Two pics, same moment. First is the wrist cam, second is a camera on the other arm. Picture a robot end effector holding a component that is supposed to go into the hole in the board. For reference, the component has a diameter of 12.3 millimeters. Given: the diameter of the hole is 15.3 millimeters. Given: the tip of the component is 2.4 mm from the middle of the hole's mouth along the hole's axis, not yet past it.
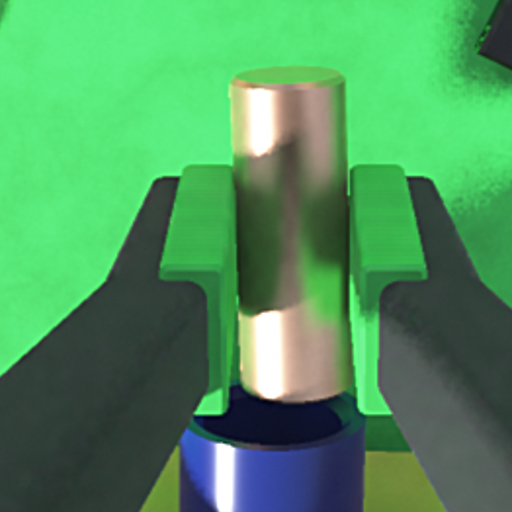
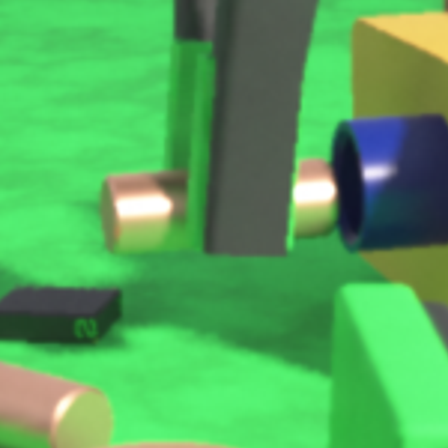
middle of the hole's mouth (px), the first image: (272, 411)
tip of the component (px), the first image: (297, 384)
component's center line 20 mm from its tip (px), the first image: (291, 209)
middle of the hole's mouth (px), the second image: (346, 186)
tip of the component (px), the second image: (327, 197)
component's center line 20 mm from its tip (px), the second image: (201, 207)
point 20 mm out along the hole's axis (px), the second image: (219, 196)
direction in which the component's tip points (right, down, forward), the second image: [0.98, -0.09, 0.16]
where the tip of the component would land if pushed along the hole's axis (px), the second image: (342, 196)
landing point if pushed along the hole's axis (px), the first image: (296, 405)
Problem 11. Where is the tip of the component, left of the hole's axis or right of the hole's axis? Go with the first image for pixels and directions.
right
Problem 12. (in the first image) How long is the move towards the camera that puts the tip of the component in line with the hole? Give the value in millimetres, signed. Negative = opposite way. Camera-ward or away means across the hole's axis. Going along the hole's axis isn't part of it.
+2
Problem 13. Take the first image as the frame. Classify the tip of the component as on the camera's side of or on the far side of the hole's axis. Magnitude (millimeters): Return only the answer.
2 mm to the far side
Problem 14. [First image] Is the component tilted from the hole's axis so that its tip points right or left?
right
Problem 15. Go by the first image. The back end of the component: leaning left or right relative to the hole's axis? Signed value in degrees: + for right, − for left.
-3
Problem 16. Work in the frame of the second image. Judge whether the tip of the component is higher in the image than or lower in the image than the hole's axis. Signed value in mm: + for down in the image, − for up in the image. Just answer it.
+1
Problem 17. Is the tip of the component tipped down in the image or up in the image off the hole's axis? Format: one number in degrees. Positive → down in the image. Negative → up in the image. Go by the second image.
0
